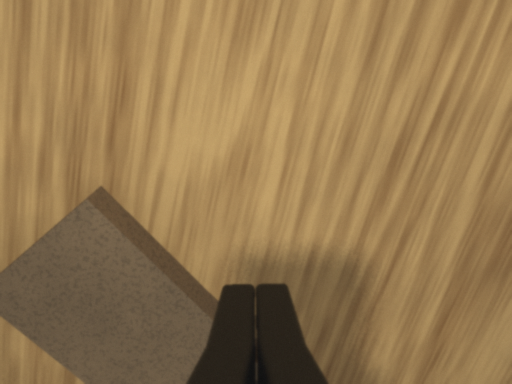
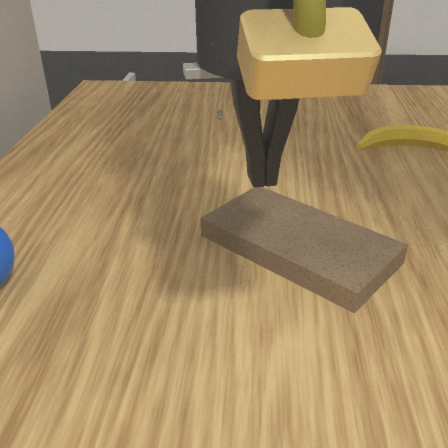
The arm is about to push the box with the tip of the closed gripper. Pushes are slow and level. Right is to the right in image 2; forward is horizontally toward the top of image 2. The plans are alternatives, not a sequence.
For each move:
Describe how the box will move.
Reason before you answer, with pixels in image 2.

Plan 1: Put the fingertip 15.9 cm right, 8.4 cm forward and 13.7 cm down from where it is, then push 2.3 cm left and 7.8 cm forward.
Center of mass: (298, 239)
Path: (415, 264) to (372, 222)
Looking along the push, its line passes 8.9 cm right of the center of mass.
Pushing on the right turns it counterclockwise.
Answer: It slides, and turns counterclockwise by about 30° (seen from above).

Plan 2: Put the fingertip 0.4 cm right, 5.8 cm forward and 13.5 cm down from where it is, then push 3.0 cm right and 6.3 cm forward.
Center of mass: (298, 239)
Path: (257, 280) to (283, 242)
Looking along the push, its line passes 1.2 cm left of the center of mass.
Pushing on the left turns it clockwise.
Answer: It slides, and turns clockwise by about 10° (seen from above).

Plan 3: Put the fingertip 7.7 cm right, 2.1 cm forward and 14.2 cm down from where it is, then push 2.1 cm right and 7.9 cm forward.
Center of mass: (298, 239)
Path: (343, 313) to (349, 259)
Looking along the push, its line passes 5.3 cm right of the center of mass.
Pushing on the right turns it counterclockwise.
Answer: It slides, and turns counterclockwise by about 30° (seen from above).

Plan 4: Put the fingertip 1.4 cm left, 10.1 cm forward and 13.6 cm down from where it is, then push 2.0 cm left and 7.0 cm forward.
Center of mass: (298, 239)
Path: (237, 254) to (217, 218)
Looking along the push, its line passes 7.2 cm left of the center of mass.
Pushing on the left turns it clockwise.
Answer: It slides, and turns clockwise by about 15° (seen from above).

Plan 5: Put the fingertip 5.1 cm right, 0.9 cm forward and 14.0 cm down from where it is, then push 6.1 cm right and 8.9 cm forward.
Center of mass: (298, 239)
Path: (315, 322) to (363, 259)
Looking along the push, its line passes 6.9 cm right of the center of mass.
Pushing on the right turns it counterclockwise.
Answer: It slides, and turns counterclockwise by about 35° (seen from above).
